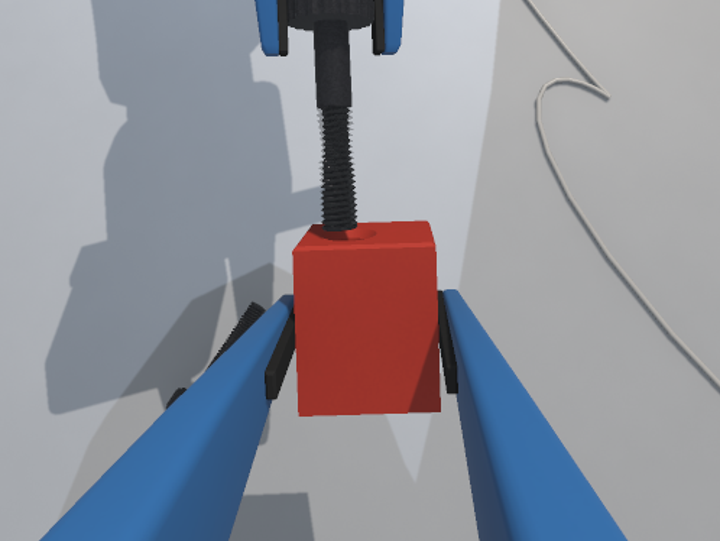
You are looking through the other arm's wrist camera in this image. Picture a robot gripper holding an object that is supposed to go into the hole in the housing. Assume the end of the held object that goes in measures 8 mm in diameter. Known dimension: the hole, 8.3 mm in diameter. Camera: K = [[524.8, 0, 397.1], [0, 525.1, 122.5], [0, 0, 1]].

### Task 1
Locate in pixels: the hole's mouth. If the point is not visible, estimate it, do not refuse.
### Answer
(349,234)
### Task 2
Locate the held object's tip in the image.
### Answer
(340,228)
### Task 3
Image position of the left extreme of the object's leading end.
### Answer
(322,229)
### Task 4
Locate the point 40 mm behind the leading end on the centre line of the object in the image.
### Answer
(331,44)
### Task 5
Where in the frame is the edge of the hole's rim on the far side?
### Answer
(349,230)
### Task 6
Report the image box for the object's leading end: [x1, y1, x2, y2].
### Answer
[322, 225, 357, 231]
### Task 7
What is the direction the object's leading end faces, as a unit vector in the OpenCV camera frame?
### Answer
[0.05, 1.00, -0.03]
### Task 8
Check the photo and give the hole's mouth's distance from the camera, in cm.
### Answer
11.9 cm
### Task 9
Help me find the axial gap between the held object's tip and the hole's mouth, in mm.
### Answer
1.8 mm
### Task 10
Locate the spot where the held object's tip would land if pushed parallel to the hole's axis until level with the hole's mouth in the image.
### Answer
(340,236)
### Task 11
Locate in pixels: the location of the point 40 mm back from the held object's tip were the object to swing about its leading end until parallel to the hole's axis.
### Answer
(333,43)
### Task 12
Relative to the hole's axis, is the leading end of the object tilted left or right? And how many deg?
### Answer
right, 1°
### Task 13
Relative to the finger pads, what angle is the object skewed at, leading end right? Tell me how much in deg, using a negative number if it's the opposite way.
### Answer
0
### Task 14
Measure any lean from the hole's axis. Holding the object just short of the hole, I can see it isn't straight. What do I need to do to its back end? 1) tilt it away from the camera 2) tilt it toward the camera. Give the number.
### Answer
2
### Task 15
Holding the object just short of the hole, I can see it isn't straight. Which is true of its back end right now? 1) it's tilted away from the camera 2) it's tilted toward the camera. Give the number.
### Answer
1
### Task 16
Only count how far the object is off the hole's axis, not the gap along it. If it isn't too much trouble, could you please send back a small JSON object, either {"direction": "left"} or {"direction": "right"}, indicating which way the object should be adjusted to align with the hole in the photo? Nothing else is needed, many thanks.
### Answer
{"direction": "right"}
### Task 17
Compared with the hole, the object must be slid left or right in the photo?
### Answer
Right
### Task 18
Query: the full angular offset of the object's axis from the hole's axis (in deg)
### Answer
3°
